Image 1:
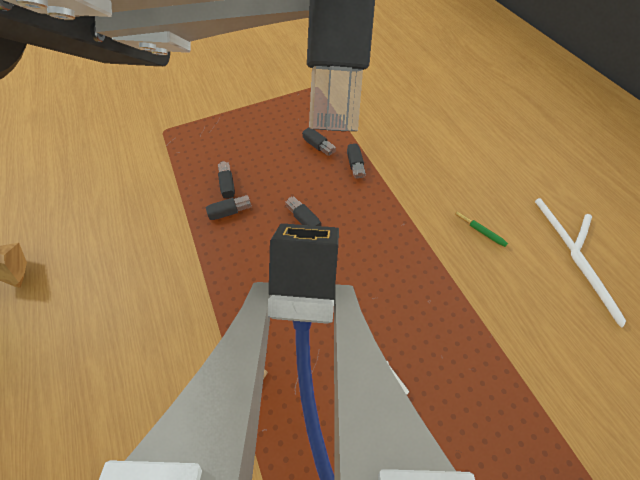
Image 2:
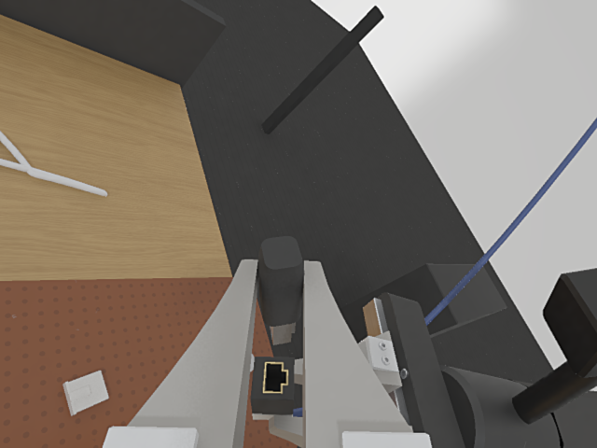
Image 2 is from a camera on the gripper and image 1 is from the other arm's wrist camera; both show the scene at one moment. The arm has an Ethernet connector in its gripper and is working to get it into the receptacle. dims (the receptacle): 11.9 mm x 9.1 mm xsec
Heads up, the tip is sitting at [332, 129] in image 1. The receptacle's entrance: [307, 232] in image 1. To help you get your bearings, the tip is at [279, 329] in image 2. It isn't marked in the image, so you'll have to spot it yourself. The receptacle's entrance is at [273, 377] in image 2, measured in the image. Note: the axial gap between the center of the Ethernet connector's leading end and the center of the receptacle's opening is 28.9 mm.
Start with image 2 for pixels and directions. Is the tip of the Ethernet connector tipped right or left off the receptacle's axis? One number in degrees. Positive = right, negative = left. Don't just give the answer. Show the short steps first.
Tip at [279, 329]
30 mm back along its center line: [280, 281]
If it were straight, that would be at [279, 281]
The difference has a component of 1.6 px right
At about 3.1 px/mm, that's 1.6 / 3.1 = 0.5 mm
Its tail end leans asin(0.5 / 30) = 1° that way, so its tip points left
Final answer: -1
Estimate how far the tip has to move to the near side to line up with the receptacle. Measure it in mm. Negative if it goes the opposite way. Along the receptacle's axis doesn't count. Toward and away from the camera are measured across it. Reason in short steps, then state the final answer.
Image 2: tip at [279, 329], receptacle at [273, 377]
Image 1: tip at [332, 129], receptacle at [307, 232]
Let g be the gap along the axis, d the offset away from image 2's camera, and s the offset to the right in image 2
s ≈ 2.6 mm
In image 2 it looks 16.2 mm out along the axis: 0.4 g + 0.92 d - 0.02 s = 16.2
In image 1 it looks 27.0 mm out along the axis: 0.96 g - 0.28 s = 27.0
Solving: g = 28.9 mm, d = 5.1 mm
Final answer: +5.1
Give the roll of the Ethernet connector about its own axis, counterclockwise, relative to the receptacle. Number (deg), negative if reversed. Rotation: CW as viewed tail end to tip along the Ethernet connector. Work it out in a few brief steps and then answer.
Across its tip, its midline runs from [267, 331] to [290, 327]
Matched to the receptacle, that would run from [267, 329] to [290, 330]
So it's rolled about 13° counterclockwise
Final answer: +13
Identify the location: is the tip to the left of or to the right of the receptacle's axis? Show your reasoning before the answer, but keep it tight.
Tip at [279, 329], receptacle at [273, 377]
Gap along the axis ≈ 28.9 mm
Pushed straight in, it lands at [279, 364]
Its miss has a component of 6.1 px right
Scale that way ≈ 2.36 px/mm
Offset = 6.1 / 2.36 = 2.6 mm
Final answer: Right
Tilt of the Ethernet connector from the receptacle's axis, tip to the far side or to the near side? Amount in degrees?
0°
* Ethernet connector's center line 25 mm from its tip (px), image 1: [340, 23]
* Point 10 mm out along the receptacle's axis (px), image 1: [308, 198]
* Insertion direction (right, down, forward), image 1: [-0.06, 0.96, 0.27]
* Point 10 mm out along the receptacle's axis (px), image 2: [273, 366]
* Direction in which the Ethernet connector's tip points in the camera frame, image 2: [-0.05, 0.73, 0.68]
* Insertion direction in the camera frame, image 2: [-0.03, 0.73, 0.68]
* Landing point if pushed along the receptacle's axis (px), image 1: [325, 236]
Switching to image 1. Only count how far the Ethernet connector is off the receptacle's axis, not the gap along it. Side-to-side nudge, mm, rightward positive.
-5.3 mm
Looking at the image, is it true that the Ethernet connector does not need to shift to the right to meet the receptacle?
Yes
